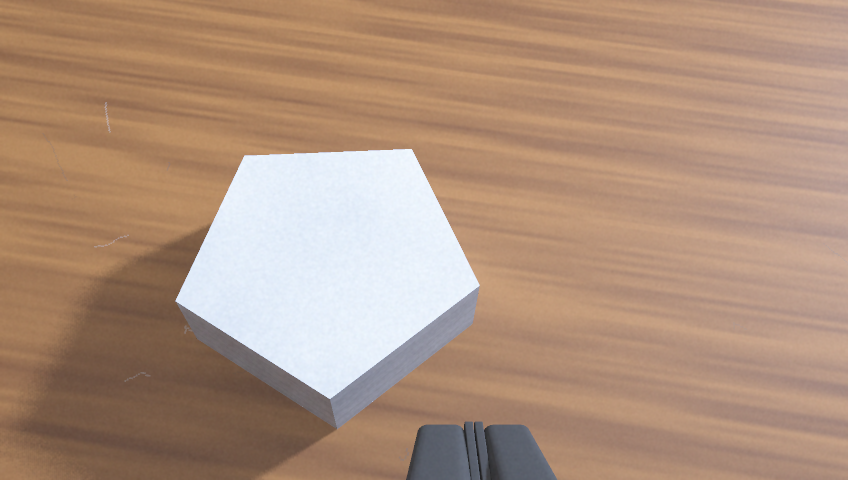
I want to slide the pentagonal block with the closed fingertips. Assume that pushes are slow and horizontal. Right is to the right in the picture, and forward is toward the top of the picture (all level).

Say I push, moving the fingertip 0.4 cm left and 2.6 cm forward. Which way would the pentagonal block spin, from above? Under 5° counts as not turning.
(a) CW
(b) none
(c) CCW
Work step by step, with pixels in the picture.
The push goes from (471, 455) to (442, 298).
In the picture, it goes mostly up.
The center of mass is at (332, 272).
The push's line passes right of the center of mass.
Pushing up, right of the center of mass, turns it counterclockwise.
Answer: c

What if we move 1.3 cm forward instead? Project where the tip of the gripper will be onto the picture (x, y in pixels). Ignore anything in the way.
(469, 374)
